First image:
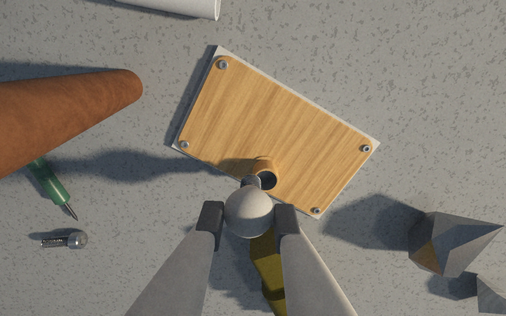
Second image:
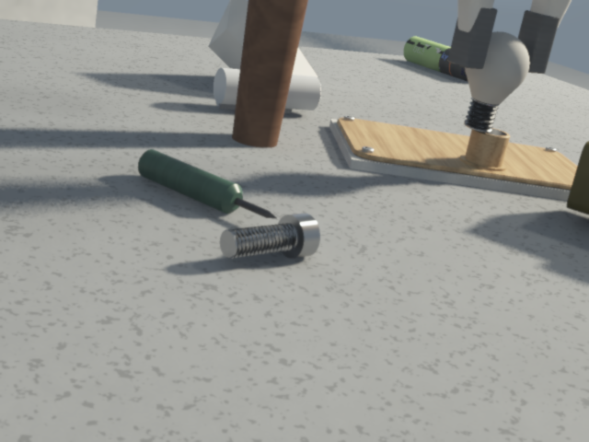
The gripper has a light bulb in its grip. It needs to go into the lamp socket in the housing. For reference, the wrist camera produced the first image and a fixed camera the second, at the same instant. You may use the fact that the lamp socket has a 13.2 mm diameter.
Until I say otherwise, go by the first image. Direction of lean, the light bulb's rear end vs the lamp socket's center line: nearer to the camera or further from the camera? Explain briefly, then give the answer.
Leading end at (250, 181)
30 mm back along its center line: (248, 216)
If it were straight, that would be at (249, 212)
The difference has a component of 4.2 px further from the camera
At about 1.73 px/mm, that's 4.2 / 1.73 = 2.4 mm
Its rear end leans asin(2.4 / 30) = 5° that way, so its leading end points nearer to the camera
Final answer: Further
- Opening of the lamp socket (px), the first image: (265, 180)
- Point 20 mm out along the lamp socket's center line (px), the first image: (267, 199)
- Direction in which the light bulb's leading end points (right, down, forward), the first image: [0.03, -0.49, 0.87]
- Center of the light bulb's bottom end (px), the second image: (477, 127)
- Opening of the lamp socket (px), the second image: (491, 131)
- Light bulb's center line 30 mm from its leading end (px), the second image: (499, 55)
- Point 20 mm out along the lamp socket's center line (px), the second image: (503, 83)
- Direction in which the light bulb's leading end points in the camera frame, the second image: [-0.20, 0.89, 0.40]
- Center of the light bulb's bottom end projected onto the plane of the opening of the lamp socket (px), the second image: (476, 131)
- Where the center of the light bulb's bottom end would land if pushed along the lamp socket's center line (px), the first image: (251, 180)
